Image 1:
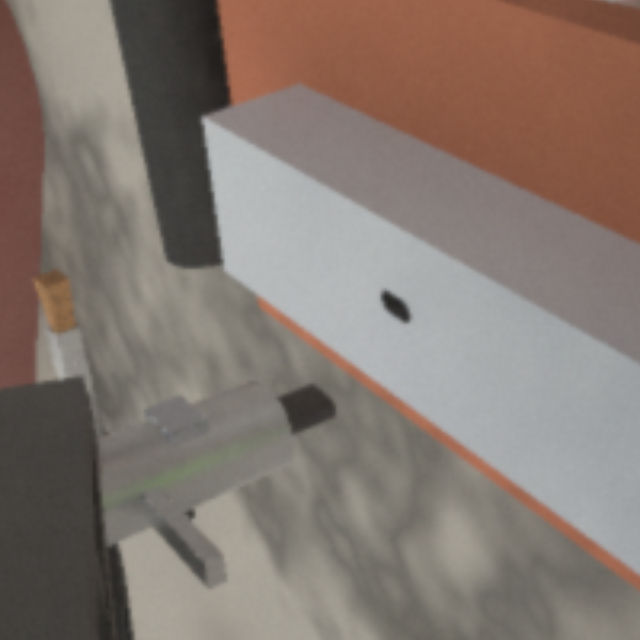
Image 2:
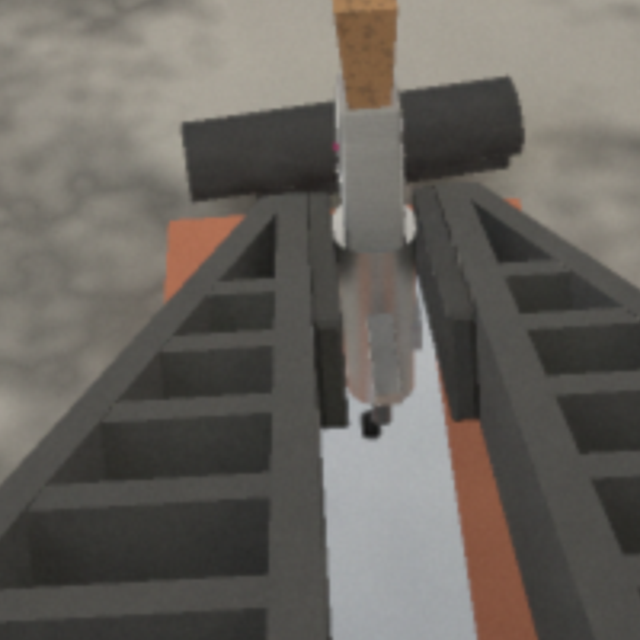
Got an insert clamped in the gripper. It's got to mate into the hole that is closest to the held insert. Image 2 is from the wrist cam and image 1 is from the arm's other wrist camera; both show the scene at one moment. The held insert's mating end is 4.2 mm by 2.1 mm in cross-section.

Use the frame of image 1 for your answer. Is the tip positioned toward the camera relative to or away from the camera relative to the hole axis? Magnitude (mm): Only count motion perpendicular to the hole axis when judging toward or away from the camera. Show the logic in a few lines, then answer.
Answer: Image 1: tip at (323, 400), hole at (395, 306)
Image 2: tip at (382, 411), hole at (370, 424)
Let g be the gap along the axis, d the offset away from image 1's camera, and s the offset downward in image 1
s ≈ 5.1 mm
In image 1 it looks 8.3 mm out along the axis: 0.88 g + 0.47 d - 0.01 s = 8.3
In image 2 it looks 1.3 mm across the axis (right is positive): -0.61 d - 0.79 s = 1.3
Solving: g = 14.2 mm, d = -8.7 mm
Answer: Toward, 8.7 mm
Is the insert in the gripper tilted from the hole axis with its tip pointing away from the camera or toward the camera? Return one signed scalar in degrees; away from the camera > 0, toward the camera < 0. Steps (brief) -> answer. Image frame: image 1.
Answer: If it were straight, the insert would be seen about 66° from end-on
It's seen about 66° from end-on
Its rear end leans 66 - 66 = 0°
Answer: 0
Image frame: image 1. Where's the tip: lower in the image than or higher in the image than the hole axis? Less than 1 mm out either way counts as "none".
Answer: Lower
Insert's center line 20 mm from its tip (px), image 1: (105, 490)
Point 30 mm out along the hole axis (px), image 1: (100, 425)
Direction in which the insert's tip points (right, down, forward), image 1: [0.90, -0.33, 0.29]
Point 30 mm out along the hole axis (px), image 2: (361, 237)
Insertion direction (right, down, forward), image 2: [0.09, 0.82, 0.57]
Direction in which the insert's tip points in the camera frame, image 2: [0.09, 0.82, 0.57]
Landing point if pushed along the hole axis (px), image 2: (385, 495)
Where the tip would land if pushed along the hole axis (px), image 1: (463, 341)
